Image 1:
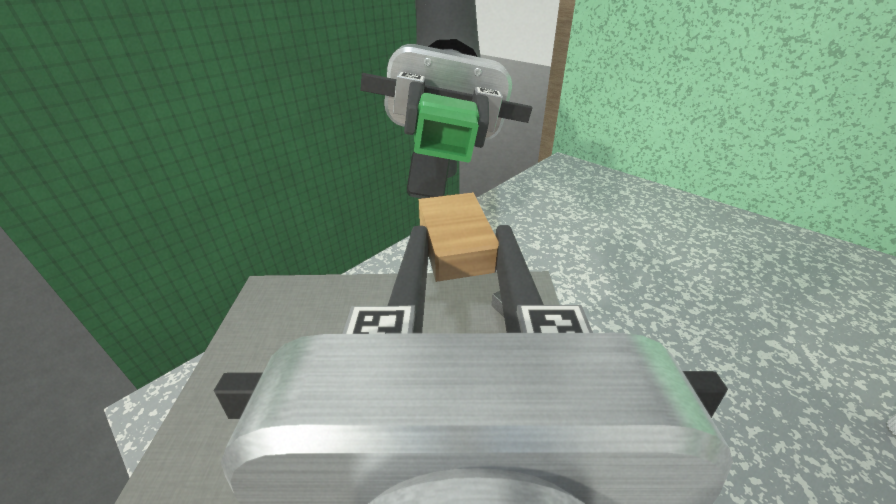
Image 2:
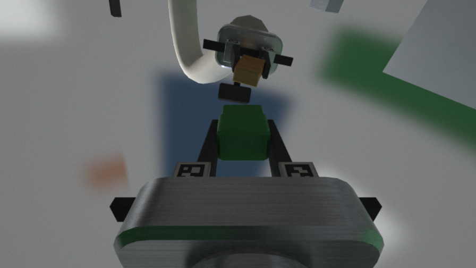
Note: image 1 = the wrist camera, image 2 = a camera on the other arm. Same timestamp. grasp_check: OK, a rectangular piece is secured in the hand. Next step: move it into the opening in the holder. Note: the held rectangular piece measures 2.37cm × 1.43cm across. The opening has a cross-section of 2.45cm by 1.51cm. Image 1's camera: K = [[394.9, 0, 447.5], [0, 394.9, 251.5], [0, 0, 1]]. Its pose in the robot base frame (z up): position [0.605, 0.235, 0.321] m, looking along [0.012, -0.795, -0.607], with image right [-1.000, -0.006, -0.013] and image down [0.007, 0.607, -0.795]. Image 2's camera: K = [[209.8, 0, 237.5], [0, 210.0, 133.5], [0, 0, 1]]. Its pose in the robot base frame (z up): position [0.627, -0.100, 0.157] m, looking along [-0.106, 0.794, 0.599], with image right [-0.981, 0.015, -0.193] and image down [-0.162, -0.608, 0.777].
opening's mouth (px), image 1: [445, 138]
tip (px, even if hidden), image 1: [445, 208]
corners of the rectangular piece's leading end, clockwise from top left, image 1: [420, 199], [470, 193], [469, 216], [422, 222]
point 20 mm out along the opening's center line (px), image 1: [445, 151]
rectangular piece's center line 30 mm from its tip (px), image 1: [462, 251]
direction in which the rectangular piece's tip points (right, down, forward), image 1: [-0.22, -0.63, 0.74]
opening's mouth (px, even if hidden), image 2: [242, 116]
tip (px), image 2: [245, 77]
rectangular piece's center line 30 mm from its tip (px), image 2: [251, 66]
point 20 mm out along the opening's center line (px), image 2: [241, 105]
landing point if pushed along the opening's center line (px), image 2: [247, 97]
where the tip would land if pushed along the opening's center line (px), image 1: [446, 170]
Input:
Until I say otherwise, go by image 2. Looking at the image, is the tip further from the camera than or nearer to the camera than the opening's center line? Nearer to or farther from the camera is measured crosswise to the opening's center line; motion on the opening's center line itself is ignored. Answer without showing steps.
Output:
nearer
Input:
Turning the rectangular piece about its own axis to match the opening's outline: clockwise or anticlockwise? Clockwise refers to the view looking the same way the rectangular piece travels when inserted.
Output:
clockwise
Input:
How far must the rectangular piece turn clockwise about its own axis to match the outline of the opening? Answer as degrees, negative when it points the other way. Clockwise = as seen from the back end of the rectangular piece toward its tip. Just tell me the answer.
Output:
11.2
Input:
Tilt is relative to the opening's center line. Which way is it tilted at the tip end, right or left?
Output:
left
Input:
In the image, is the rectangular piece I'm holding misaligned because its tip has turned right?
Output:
No
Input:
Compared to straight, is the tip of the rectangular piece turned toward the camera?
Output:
No
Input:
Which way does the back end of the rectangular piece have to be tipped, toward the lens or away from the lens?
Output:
Away from the lens
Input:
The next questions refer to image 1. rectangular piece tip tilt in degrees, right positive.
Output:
-13.1
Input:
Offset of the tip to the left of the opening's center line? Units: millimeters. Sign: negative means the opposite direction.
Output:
-1.2
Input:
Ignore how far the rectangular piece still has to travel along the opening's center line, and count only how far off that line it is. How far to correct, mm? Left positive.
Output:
1.2 mm
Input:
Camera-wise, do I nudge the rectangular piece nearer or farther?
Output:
nearer
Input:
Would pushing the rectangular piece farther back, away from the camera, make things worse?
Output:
Yes
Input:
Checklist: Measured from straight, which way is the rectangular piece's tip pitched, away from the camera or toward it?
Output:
The tip is pitched 7.0° toward the camera.
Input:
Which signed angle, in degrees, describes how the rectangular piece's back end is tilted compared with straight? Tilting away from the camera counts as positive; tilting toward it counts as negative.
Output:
+7.0°
